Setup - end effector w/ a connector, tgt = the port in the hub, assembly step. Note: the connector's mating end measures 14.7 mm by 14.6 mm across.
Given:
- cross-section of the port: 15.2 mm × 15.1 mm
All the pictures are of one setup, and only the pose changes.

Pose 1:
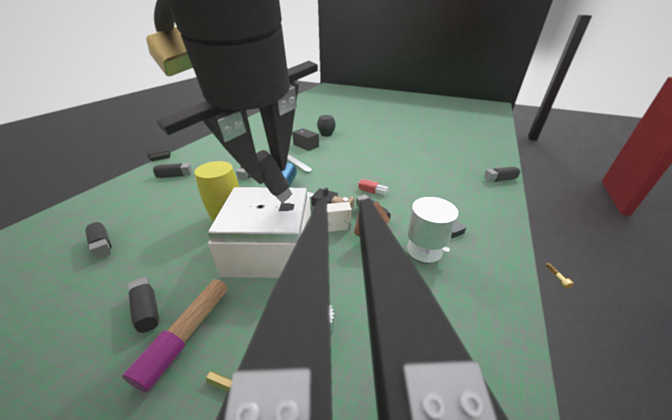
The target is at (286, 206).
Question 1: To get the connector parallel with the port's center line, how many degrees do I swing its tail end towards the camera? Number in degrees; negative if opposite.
-8
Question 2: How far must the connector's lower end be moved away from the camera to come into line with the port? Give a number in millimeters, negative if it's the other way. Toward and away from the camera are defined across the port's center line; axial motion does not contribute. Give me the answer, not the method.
-4
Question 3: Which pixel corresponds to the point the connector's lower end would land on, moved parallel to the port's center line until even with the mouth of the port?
(285, 204)

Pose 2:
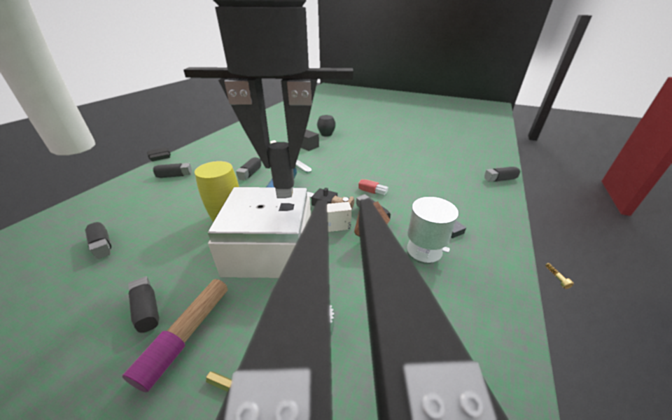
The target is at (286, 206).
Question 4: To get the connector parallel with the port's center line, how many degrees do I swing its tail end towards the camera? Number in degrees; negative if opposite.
0
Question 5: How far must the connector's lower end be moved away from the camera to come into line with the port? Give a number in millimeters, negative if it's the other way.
0
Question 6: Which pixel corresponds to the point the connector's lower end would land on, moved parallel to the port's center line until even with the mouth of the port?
(286, 206)

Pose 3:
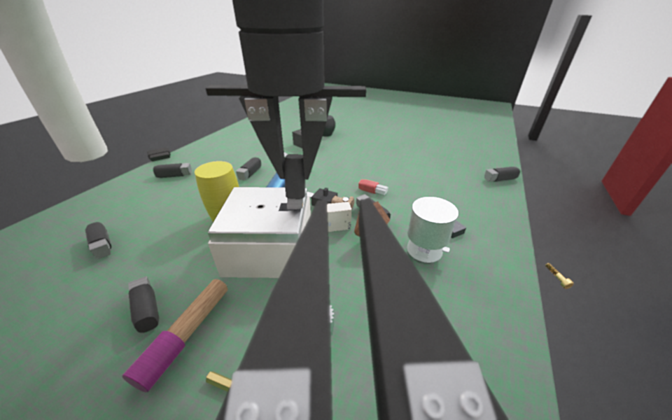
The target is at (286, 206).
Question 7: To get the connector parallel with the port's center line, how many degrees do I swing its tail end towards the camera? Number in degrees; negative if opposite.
9
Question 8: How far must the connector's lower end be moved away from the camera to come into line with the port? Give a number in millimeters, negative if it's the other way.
2
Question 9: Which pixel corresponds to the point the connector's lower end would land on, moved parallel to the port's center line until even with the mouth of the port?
(295, 207)

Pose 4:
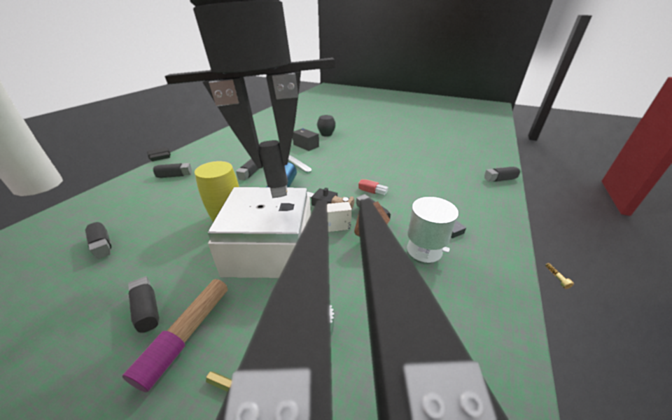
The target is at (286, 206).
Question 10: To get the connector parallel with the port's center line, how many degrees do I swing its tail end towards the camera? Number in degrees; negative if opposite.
3
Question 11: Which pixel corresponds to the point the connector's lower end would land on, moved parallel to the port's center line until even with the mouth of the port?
(281, 207)

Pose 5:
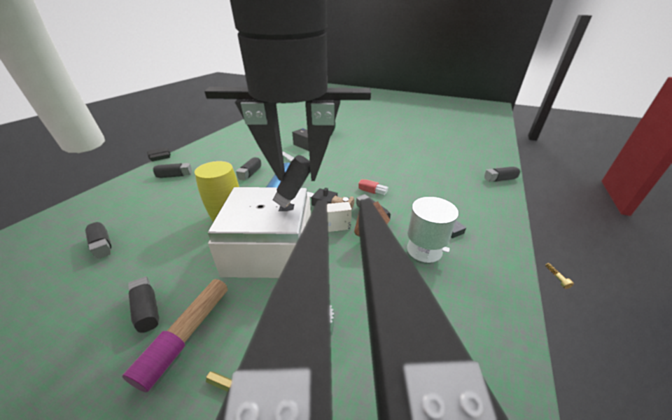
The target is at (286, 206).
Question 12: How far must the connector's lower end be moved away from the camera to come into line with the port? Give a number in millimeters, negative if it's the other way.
-1
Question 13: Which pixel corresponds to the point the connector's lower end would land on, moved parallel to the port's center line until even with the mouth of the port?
(281, 206)

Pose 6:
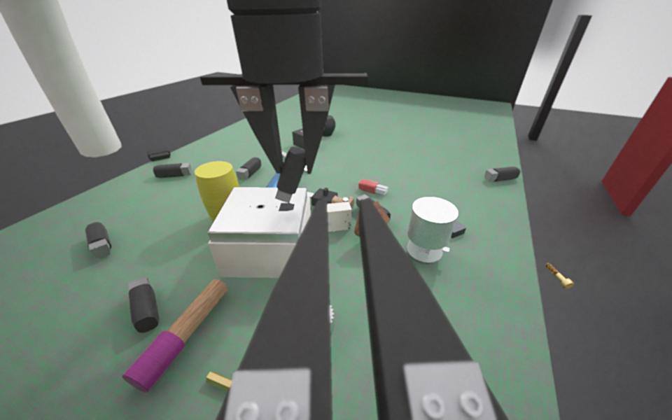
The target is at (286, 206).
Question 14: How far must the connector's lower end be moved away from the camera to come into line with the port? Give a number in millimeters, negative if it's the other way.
2
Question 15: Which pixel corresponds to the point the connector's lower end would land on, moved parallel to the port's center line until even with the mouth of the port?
(284, 208)

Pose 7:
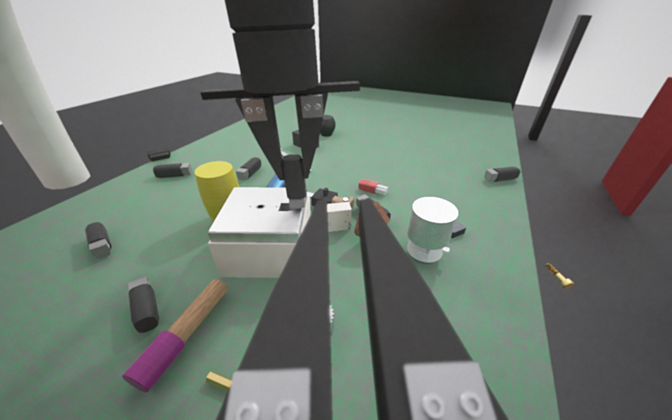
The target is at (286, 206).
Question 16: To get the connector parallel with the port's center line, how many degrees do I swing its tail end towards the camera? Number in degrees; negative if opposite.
4
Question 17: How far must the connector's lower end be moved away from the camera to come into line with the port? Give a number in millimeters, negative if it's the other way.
0
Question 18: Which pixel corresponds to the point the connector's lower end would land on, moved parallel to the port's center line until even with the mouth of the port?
(298, 205)
